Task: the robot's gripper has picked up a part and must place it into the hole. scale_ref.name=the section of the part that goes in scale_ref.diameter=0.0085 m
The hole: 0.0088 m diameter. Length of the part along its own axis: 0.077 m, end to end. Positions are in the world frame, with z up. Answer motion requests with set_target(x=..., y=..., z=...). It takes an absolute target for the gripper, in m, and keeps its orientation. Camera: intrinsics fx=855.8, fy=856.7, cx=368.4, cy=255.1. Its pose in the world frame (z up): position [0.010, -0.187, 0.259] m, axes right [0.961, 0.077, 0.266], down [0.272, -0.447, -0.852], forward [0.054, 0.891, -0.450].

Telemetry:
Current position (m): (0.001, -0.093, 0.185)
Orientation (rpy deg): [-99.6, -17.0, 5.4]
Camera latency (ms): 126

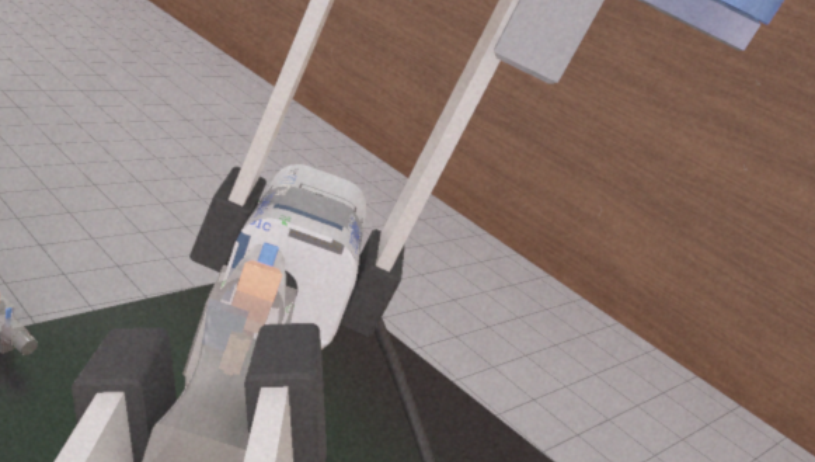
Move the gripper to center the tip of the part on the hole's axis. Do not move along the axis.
set_target(x=0.005, y=-0.094, z=0.181)
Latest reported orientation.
[-99.6, -17.0, 5.4]
